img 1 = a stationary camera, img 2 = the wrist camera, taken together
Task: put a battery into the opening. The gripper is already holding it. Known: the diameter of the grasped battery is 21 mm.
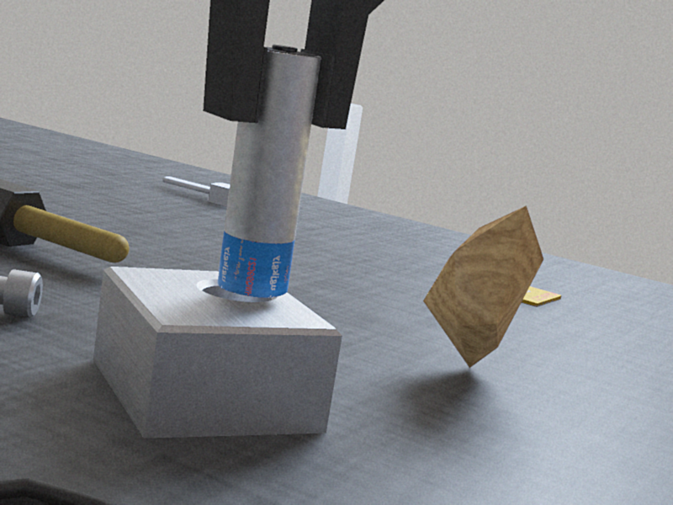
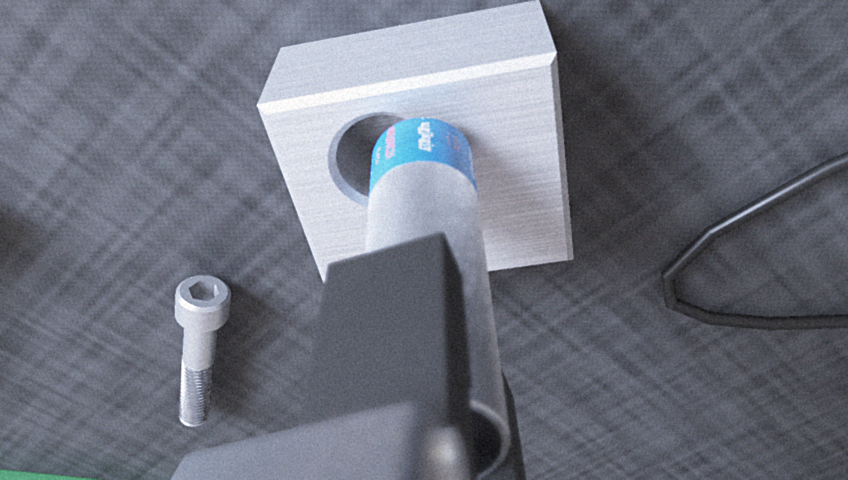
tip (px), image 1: (252, 287)
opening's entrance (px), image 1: (237, 290)
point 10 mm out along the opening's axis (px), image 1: (242, 258)
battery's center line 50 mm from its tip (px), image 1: (274, 121)
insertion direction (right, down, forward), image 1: [-0.16, 0.97, 0.20]
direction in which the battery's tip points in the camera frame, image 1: [-0.15, 0.96, 0.23]
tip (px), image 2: (422, 160)
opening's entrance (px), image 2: (385, 163)
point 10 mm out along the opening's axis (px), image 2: (382, 189)
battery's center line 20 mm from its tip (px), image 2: (424, 218)
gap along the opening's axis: 3 mm
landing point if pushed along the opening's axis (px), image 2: (422, 152)
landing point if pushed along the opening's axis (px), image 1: (250, 298)

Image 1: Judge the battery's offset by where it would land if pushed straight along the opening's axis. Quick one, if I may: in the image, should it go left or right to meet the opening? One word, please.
left

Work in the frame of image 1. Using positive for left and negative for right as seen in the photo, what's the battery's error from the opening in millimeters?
-4 mm

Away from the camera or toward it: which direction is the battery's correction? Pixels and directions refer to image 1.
Away from the camera.

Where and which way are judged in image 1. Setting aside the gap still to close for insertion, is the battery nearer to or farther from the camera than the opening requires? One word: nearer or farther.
nearer

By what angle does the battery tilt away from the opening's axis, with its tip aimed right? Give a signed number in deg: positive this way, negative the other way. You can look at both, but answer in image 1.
1

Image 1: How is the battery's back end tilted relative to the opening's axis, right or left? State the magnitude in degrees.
left, 1°

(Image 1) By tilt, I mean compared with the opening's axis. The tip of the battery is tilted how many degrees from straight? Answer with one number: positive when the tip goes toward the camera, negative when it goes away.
-2°

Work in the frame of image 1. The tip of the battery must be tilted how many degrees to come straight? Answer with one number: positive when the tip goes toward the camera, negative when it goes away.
+2°

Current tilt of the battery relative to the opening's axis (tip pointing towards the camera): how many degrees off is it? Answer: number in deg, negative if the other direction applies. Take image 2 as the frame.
1
